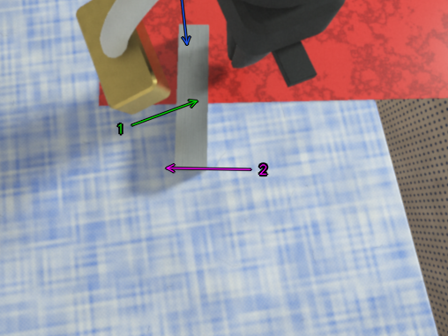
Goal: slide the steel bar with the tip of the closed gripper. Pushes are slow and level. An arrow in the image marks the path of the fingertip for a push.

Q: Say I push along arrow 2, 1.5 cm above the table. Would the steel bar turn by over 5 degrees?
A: Yes
